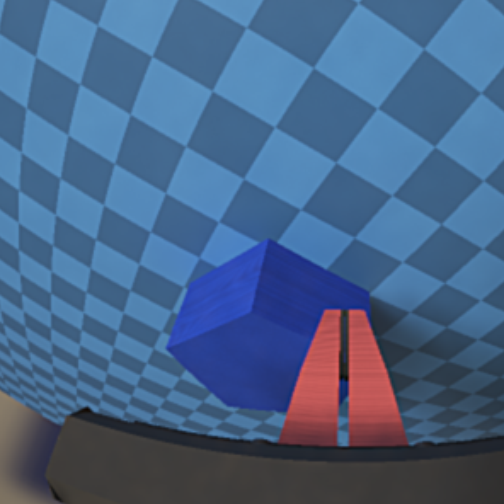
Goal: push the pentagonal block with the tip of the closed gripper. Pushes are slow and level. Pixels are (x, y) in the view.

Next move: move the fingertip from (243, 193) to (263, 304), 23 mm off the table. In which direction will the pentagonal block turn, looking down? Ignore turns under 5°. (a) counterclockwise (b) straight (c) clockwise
b
